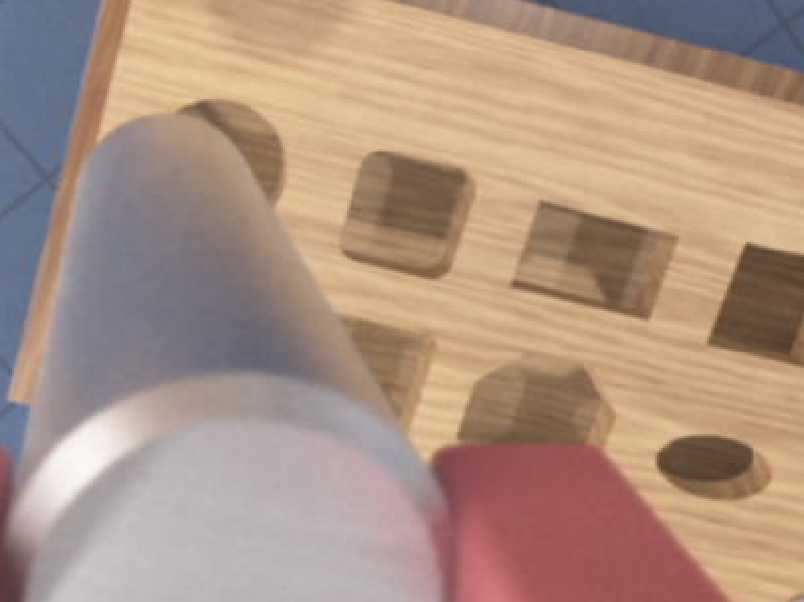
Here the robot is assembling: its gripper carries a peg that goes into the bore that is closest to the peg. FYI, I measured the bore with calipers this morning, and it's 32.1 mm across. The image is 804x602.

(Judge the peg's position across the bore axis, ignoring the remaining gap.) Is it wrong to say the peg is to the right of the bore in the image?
Yes

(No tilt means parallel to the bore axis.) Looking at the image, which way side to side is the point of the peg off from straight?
Left

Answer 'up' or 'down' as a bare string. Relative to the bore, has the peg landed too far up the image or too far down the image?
up
